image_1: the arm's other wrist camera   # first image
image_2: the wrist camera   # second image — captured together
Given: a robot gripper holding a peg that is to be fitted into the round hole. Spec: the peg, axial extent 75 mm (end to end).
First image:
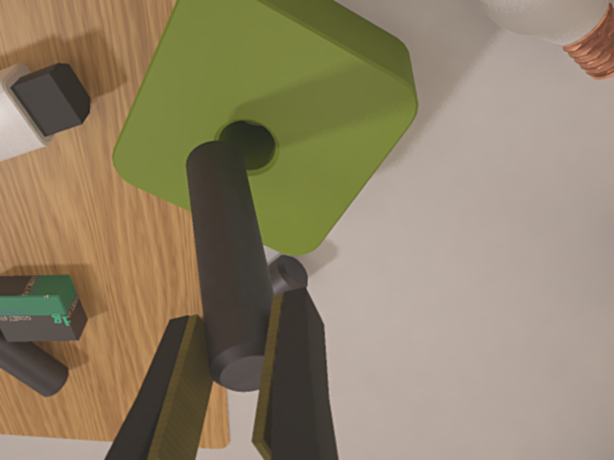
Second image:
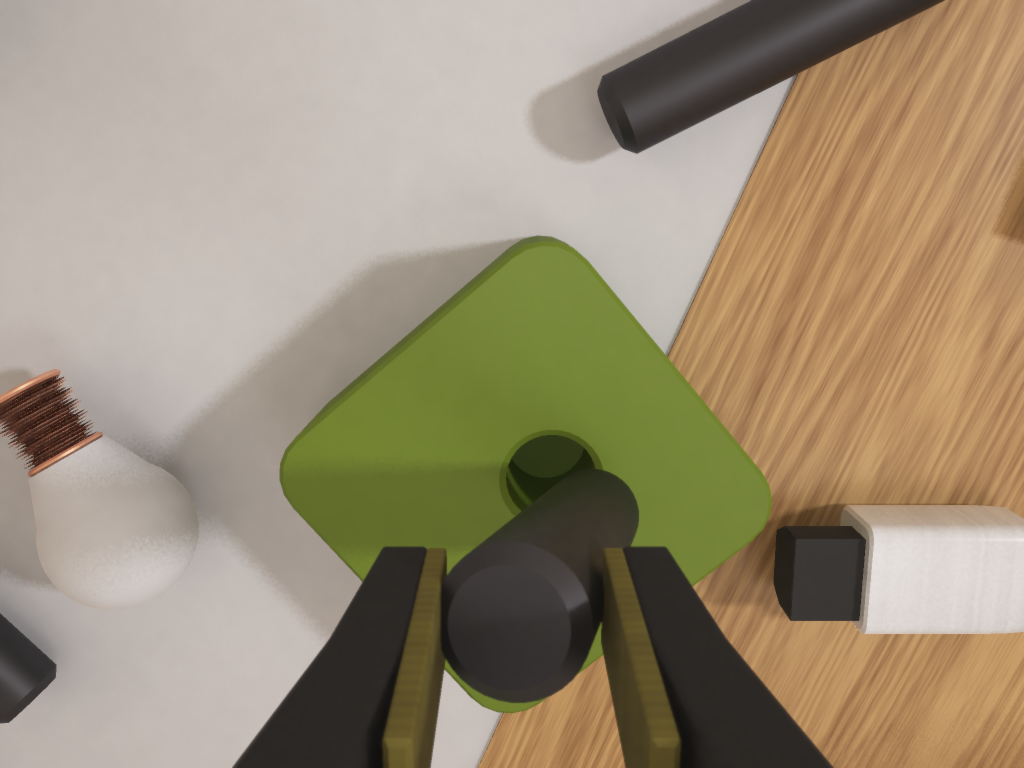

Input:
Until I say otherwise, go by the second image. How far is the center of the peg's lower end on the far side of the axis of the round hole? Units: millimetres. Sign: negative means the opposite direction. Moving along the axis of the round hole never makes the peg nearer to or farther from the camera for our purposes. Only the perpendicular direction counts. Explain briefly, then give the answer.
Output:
The second image: tip at [593, 513], round hole at [551, 480]
The first image: tip at [214, 160], round hole at [246, 148]
Let g be the gap along the axis, d the offset away from the second image's camera, and s the offset to the right in the second image
s ≈ 6.6 mm
In the second image it looks 7.0 mm out along the axis: 0.31 g + 0.95 d - 0.06 s = 7.0
In the first image it looks 5.8 mm out along the axis: 0.53 g - 0.57 d + 0.63 s = 5.8
Solving: g = 8.5 mm, d = 5.0 mm
Answer: 5.0

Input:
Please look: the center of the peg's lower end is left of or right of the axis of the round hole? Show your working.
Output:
Tip at [593, 513], round hole at [551, 480]
Gap along the axis ≈ 8.6 mm
Pushed straight in, it lands at [589, 498]
Its miss has a component of 33.8 px right
Scale that way ≈ 5.15 px/mm
Offset = 33.8 / 5.15 = 6.6 mm
Answer: right

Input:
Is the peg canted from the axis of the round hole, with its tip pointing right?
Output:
yes

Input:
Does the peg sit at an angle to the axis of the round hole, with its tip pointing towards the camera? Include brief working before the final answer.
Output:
Tip at [593, 513]
50 mm back along its center line: [549, 573]
If it were straight, that would be at [628, 643]
The difference has a component of 77.8 px towards the camera
At about 7.14 px/mm, that's 77.8 / 7.14 = 10.9 mm
Its tail end leans asin(10.9 / 50) = 13° that way, so its tip points away from the camera
Answer: no
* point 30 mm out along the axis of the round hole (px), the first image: [231, 206]
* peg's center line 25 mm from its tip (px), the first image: [224, 216]
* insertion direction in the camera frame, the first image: [0.05, -0.62, 0.79]
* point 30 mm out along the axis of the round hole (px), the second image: [559, 537]
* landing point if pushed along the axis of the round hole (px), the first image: [219, 145]
